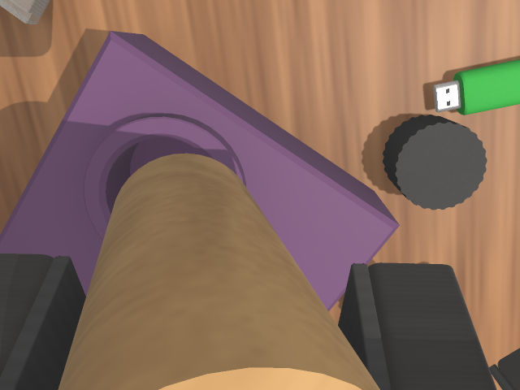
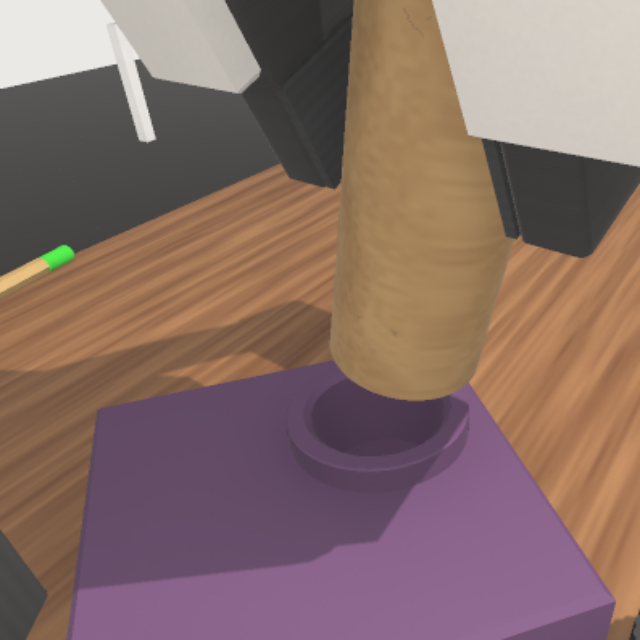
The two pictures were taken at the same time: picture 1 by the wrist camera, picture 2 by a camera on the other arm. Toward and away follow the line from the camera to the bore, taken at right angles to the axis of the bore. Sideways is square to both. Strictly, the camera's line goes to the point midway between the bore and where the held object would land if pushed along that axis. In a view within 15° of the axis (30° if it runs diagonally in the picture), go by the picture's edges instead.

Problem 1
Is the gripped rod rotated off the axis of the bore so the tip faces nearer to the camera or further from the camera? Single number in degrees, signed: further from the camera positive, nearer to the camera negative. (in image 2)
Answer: 8

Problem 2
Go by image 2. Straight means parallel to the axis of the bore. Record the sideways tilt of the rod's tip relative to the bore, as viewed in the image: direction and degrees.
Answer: Left, 10°

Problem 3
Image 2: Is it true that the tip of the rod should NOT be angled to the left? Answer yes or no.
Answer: yes

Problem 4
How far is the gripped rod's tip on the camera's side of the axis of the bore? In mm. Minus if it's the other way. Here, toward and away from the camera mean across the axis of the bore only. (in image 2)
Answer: 5.1

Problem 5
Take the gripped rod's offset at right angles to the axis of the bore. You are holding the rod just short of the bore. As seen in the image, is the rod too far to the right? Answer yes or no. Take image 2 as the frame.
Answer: Yes
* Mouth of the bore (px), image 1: (163, 198)
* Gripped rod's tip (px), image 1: (185, 222)
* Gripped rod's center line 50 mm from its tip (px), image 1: (210, 380)
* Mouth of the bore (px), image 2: (377, 405)
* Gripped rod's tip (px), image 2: (405, 347)
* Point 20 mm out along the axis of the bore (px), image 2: (370, 326)
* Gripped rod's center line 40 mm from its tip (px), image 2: (440, 146)
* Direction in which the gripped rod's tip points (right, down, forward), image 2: [-0.15, 0.71, 0.68]
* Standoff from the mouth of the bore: 17.9 mm
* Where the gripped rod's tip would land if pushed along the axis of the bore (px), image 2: (409, 418)
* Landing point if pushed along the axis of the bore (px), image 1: (197, 196)

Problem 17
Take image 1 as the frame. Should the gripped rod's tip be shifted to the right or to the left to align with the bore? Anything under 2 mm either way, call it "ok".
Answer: Left

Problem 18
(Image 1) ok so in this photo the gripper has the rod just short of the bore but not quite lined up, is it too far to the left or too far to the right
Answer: too far to the right
